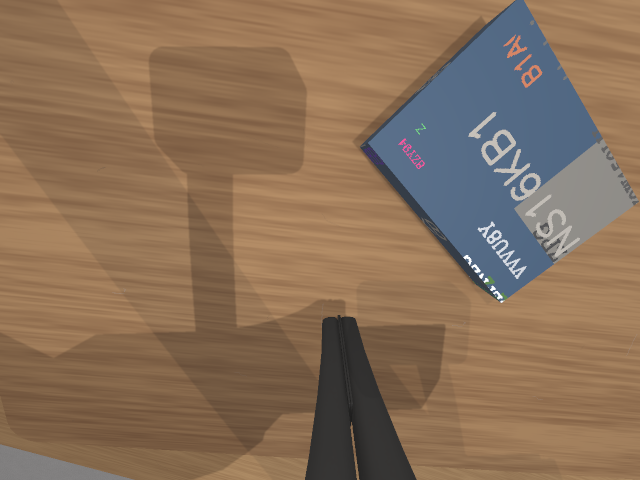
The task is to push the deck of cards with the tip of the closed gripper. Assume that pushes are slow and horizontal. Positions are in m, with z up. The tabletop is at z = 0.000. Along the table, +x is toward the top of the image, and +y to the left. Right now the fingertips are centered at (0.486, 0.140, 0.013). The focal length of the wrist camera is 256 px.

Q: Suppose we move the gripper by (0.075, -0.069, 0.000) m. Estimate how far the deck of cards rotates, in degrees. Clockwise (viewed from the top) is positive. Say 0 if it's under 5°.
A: 0

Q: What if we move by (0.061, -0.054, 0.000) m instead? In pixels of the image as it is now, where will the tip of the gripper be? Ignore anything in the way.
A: (476, 191)

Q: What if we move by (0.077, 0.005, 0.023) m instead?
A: (333, 144)

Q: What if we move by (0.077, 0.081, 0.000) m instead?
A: (125, 148)

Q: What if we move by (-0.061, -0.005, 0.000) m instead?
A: (345, 424)
